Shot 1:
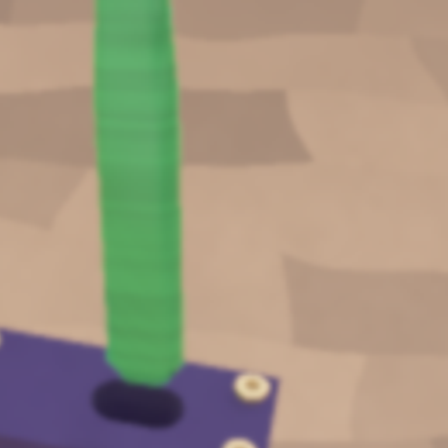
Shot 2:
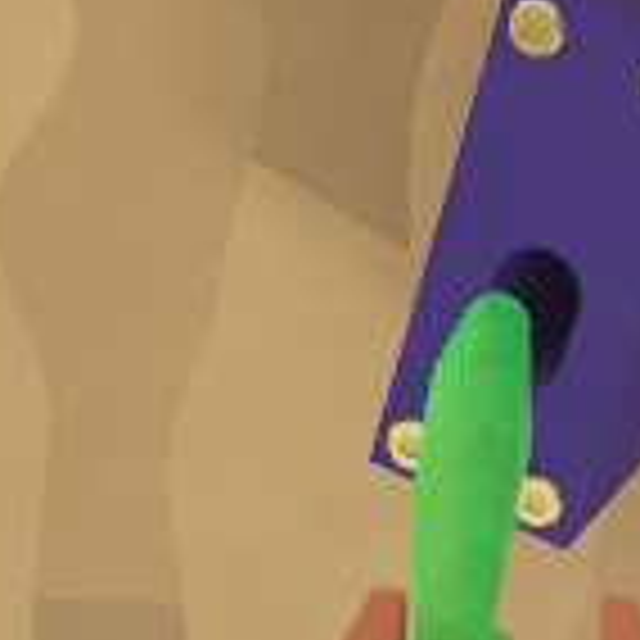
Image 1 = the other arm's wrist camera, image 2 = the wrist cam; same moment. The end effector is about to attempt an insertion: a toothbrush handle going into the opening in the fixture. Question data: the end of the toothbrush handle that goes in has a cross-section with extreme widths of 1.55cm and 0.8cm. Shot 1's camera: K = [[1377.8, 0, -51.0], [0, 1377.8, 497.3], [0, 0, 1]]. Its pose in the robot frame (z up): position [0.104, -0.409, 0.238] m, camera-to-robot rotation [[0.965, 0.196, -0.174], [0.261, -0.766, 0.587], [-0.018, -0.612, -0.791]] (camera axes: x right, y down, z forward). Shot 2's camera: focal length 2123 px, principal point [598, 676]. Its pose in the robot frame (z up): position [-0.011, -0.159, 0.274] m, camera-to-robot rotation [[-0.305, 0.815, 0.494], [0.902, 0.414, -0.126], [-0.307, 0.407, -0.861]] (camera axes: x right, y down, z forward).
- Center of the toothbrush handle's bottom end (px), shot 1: [146, 376]
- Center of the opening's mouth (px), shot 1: [137, 403]
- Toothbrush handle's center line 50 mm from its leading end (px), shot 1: [136, 127]
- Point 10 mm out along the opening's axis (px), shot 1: [142, 370]
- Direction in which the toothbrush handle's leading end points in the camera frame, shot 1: [0.11, 0.84, 0.54]
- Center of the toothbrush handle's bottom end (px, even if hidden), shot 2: [481, 345]
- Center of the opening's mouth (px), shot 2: [527, 321]
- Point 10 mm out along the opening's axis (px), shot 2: [500, 342]
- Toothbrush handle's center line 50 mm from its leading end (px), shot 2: [471, 453]
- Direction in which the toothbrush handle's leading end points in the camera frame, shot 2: [-0.03, -0.36, 0.93]
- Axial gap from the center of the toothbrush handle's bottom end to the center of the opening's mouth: 10.5 mm
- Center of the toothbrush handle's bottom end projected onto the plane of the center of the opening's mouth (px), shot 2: [510, 322]
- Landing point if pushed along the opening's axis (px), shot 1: [141, 412]
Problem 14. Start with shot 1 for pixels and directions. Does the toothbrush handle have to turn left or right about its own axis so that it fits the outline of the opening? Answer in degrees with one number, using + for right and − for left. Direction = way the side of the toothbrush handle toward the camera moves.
+12
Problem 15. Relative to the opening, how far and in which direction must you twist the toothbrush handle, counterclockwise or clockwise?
Twist it 12° counterclockwise.
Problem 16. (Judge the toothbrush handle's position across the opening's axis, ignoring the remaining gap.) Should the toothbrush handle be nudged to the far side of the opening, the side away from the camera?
Yes
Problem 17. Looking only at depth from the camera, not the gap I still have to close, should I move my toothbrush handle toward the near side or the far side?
Toward the far side.
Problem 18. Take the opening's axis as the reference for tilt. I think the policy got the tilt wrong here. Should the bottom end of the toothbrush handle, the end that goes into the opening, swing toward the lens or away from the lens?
away
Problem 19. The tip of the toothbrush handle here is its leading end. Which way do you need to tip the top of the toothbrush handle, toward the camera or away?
toward
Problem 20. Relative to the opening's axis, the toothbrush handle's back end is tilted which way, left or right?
Left
